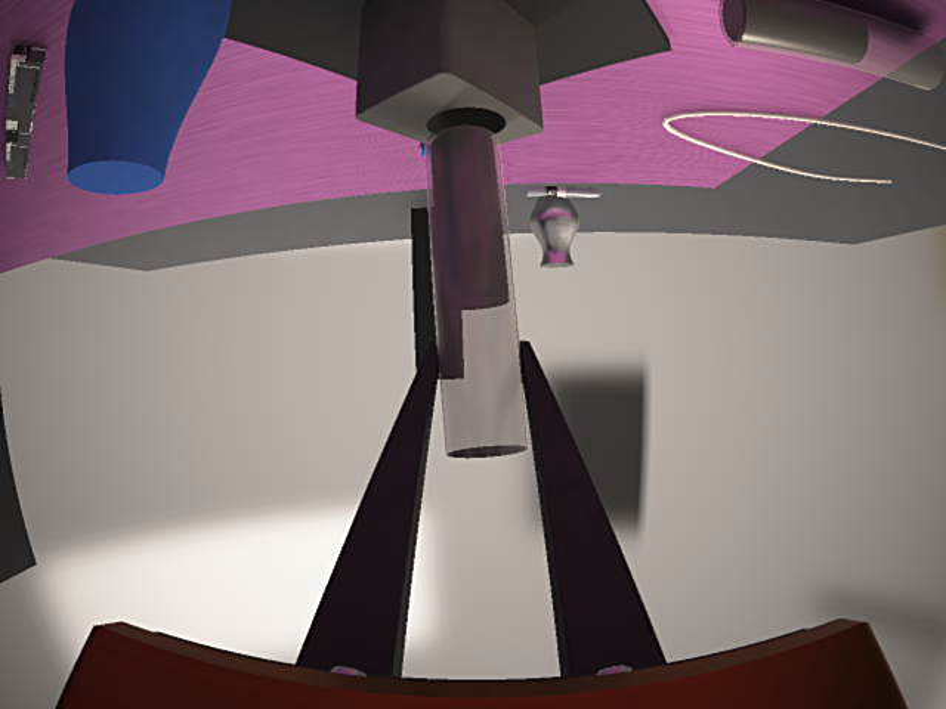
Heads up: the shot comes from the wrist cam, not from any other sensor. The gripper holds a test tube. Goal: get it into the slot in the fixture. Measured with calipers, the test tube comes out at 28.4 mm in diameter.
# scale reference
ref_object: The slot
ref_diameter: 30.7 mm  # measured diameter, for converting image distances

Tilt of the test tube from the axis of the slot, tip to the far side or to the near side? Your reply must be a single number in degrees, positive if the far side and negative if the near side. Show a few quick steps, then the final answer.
If it were straight, the test tube would be seen about 67° from end-on
It's seen about 59° from end-on
Its tail end leans 67 - 59 = 8° to the near side, so its tip points to the far side
Final answer: 8
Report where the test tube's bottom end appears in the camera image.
(461, 142)
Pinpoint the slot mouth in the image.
(466, 124)
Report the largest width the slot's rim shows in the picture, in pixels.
79 px
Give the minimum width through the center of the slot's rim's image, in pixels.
33 px
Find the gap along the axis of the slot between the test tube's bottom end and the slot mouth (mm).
7.0 mm
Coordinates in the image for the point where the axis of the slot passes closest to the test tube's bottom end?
(467, 140)
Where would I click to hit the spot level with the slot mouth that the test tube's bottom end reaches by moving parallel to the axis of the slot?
(461, 126)
